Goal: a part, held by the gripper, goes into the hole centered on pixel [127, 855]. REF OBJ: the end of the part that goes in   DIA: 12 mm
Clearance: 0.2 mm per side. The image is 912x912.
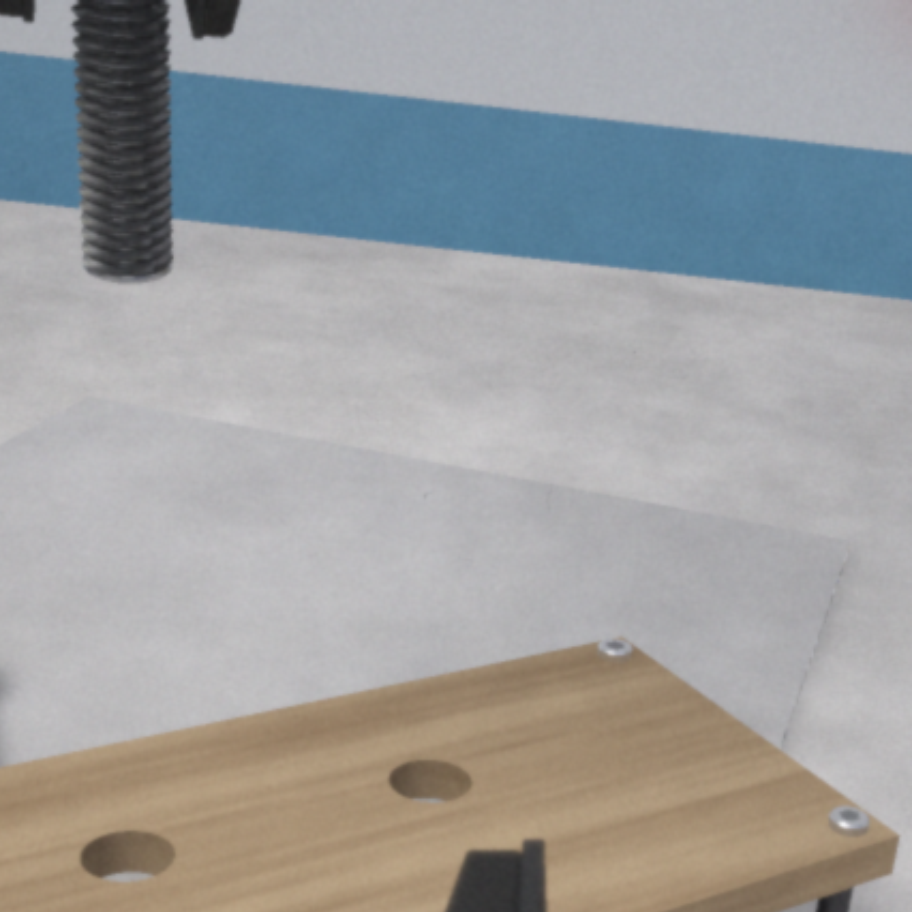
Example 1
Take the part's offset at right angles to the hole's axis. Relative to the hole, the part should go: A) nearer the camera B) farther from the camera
A
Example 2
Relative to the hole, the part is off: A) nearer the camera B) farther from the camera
B
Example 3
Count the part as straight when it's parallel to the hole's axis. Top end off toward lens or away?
toward
